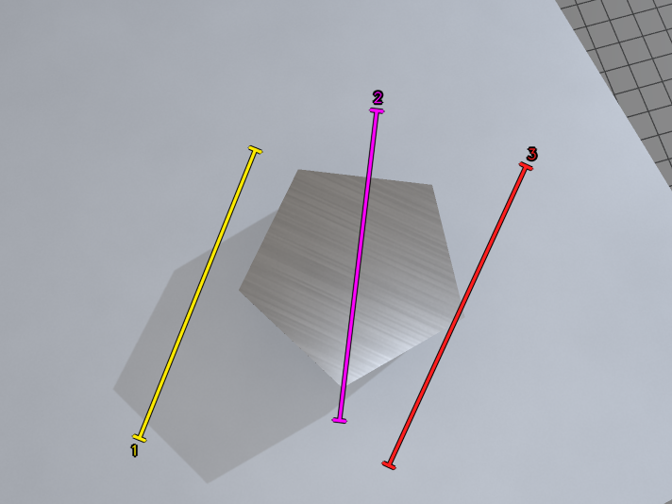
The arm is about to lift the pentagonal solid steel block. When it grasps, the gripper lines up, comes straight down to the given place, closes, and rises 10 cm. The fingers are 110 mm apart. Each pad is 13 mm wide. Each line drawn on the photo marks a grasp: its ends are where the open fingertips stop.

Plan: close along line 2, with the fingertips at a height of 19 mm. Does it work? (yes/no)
yes
